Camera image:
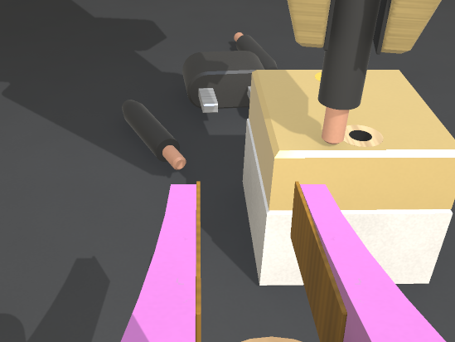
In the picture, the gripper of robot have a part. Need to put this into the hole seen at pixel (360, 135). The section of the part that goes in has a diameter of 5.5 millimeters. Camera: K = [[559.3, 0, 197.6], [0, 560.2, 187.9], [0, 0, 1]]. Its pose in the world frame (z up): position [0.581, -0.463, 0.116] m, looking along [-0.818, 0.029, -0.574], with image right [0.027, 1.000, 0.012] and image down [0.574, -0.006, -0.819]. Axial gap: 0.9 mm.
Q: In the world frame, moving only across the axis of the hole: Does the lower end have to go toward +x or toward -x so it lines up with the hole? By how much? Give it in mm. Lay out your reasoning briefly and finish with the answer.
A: Move to the right ≈ 6.6 mm, along [0.32, 0.95, 0.00]
Move further from the camera ≈ 6.3 mm, along [-0.95, 0.32, 0.00]
x: 6.6 × 0.32 + 6.3 × -0.95 = -3.9 mm
Answer: -x, 3.9 mm

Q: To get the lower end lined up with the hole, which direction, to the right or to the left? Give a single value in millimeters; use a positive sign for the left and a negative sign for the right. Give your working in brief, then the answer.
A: Lower end at (332, 140), hole at (360, 135)
Gap along the axis ≈ 0.9 mm
Pushed straight in, it lands at (331, 143)
Its miss has a component of 26.9 px to the left
Scale that way ≈ 4.06 px/mm
Offset = 26.9 / 4.06 = 6.6 mm
Answer: -6.6

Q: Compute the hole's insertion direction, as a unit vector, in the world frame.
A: [0.00, 0.00, -1.00]

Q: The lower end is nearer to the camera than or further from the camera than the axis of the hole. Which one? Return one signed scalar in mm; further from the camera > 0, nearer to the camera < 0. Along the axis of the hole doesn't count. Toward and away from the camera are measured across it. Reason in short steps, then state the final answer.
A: Lower end at (332, 140), hole at (360, 135)
Gap along the axis ≈ 0.9 mm
Pushed straight in, it lands at (331, 143)
Its miss has a component of 12.1 px nearer to the camera
Scale that way ≈ 1.91 px/mm
Offset = 12.1 / 1.91 = 6.3 mm
Answer: -6.3

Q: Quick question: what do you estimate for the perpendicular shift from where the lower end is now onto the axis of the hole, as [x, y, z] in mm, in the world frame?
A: [-3.9, 8.3, 0.0]

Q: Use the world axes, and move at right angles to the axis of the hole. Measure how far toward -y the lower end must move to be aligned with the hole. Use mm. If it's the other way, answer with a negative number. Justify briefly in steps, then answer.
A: Move to the right ≈ 6.6 mm, along [0.32, 0.95, 0.00]
Move further from the camera ≈ 6.3 mm, along [-0.95, 0.32, 0.00]
y: 6.6 × 0.95 + 6.3 × 0.32 = 8.3 mm
Answer: -8.3

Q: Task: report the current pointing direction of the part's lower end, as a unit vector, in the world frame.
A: [0.00, 0.00, -1.00]
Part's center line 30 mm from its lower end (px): (352, 21)
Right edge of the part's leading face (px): (339, 141)
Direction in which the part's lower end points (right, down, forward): [-0.01, 0.82, 0.57]
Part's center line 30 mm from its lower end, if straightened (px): (352, 21)
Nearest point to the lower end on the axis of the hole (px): (361, 132)
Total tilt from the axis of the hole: 0 degrees
